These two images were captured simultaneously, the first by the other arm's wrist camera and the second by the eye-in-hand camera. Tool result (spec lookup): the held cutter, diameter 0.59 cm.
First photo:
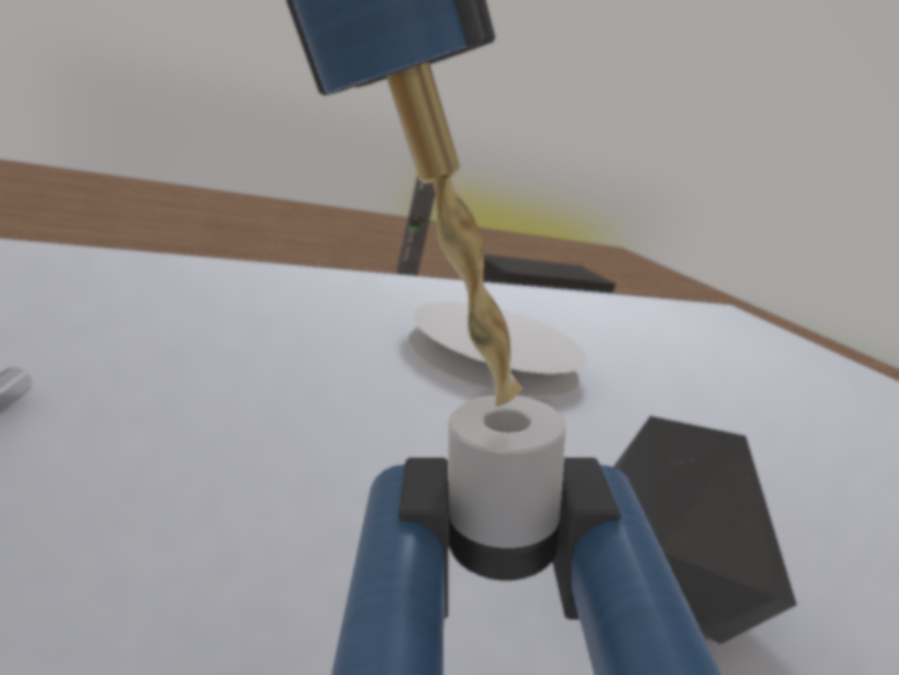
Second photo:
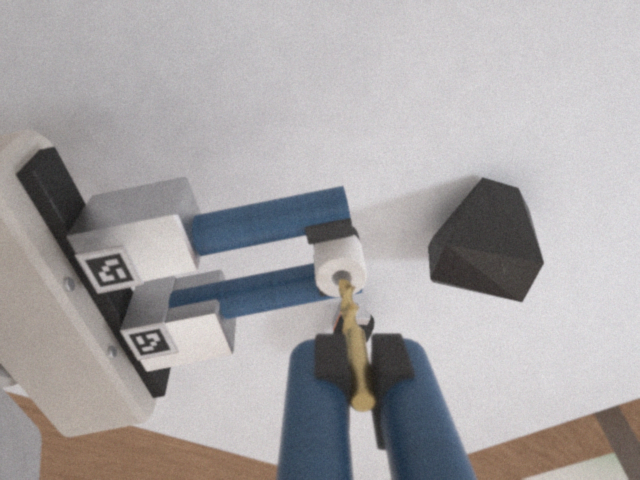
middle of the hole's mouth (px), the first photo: (506, 420)
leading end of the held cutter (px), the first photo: (508, 396)
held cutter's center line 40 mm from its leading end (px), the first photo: (428, 135)
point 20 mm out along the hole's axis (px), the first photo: (511, 295)
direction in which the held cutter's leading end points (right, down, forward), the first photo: [0.30, 0.89, 0.35]
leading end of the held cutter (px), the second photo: (346, 284)
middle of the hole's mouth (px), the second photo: (341, 278)
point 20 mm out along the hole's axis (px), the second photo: (347, 319)
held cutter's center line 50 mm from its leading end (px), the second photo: (358, 369)
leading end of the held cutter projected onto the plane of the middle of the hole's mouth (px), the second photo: (345, 278)
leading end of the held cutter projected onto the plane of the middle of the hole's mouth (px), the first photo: (507, 415)

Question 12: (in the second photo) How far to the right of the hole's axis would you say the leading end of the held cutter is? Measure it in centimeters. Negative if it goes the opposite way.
0.15

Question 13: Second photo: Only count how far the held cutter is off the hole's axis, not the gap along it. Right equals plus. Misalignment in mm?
1.5 mm

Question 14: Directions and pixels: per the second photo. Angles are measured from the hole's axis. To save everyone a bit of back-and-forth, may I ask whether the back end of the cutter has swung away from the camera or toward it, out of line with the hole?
Toward
